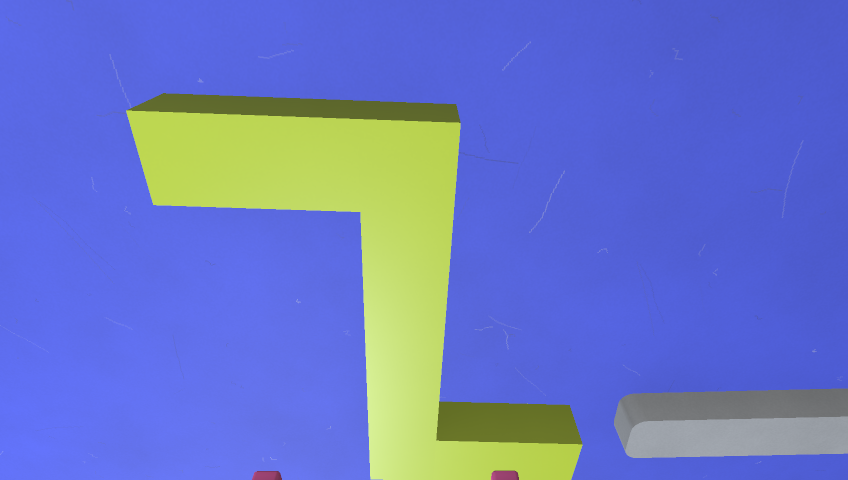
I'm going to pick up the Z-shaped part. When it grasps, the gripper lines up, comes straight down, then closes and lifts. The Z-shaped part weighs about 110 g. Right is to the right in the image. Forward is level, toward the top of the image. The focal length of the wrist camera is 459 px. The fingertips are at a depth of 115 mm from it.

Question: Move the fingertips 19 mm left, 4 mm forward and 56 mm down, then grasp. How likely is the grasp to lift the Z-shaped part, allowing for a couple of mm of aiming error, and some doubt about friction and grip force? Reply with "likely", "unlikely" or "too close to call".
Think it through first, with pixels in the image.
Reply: Open fingertips: (269, 319) and (417, 319)
Their height above the table: 7 mm
Way in: a finger hits the Z-shaped part at (435, 349).
Answer: unlikely

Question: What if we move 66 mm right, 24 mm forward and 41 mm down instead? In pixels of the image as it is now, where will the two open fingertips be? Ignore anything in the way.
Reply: (524, 303) and (698, 303)

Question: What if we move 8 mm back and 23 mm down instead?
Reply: (307, 422) and (479, 422)

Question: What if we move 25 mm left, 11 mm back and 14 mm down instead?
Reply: (216, 455) and (396, 455)

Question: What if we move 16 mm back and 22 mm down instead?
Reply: (309, 443) and (478, 442)

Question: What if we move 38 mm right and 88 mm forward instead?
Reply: (444, 134) and (781, 132)

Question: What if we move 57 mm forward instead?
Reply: (236, 299) and (512, 298)
